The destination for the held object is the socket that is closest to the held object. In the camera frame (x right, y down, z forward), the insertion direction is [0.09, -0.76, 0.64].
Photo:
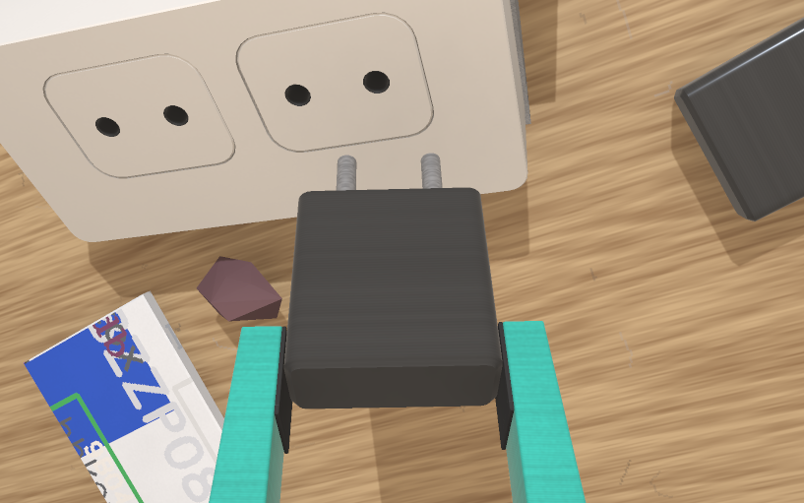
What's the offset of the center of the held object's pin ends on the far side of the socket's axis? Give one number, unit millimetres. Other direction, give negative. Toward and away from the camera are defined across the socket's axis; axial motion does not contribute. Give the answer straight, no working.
+8
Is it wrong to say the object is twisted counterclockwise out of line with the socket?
Yes
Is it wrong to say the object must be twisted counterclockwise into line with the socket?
No
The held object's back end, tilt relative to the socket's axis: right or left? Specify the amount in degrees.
6 degrees right
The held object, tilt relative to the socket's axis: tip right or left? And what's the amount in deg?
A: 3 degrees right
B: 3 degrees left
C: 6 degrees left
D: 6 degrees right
C
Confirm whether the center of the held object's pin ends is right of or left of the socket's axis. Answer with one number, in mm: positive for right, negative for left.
+14
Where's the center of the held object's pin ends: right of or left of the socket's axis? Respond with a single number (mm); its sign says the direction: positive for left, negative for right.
-14
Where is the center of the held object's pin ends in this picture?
(388, 159)
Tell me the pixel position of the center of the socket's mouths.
(336, 88)
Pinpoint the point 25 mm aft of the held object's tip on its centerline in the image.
(390, 240)
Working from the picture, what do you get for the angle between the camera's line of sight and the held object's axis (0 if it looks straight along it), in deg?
41
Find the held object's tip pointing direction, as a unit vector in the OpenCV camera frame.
[-0.01, -0.77, 0.64]
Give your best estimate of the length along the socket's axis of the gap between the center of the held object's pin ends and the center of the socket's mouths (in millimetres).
12
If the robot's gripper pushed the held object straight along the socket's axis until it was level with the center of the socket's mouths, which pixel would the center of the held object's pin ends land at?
(392, 125)
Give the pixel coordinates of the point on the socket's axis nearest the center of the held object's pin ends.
(329, 122)
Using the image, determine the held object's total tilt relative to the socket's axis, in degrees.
6
